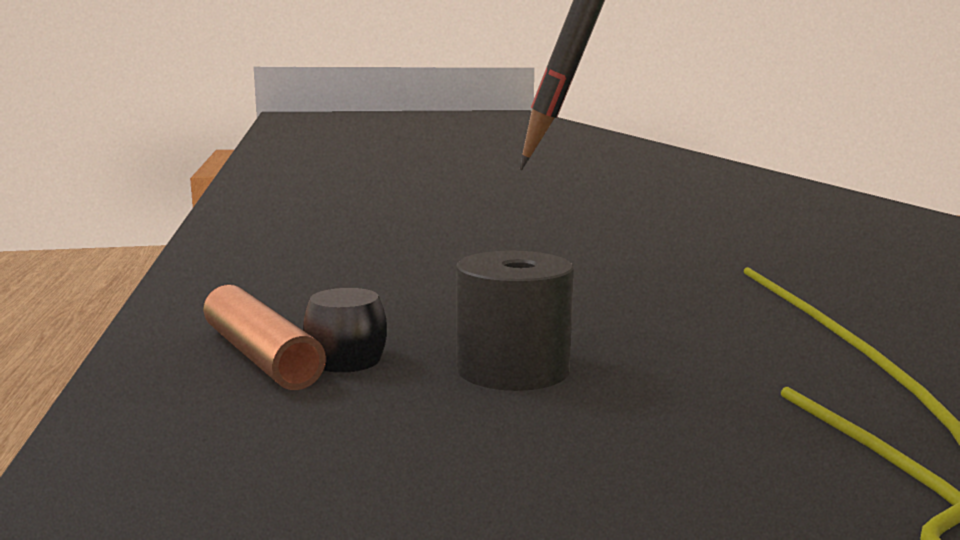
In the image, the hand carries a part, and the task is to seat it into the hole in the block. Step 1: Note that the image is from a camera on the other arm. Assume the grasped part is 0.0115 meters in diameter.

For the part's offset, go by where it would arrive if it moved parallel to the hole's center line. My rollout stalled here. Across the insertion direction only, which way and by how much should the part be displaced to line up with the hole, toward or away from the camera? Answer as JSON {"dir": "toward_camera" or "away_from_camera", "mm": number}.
{"dir": "away_from_camera", "mm": 3.2}
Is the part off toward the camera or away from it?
toward
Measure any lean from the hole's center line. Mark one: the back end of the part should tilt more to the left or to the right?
left
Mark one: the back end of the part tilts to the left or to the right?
right
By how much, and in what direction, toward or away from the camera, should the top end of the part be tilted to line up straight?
4° away from the camera
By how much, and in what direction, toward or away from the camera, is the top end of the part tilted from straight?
4° toward the camera
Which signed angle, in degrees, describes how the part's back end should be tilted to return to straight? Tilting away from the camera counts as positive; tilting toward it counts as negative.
+4°
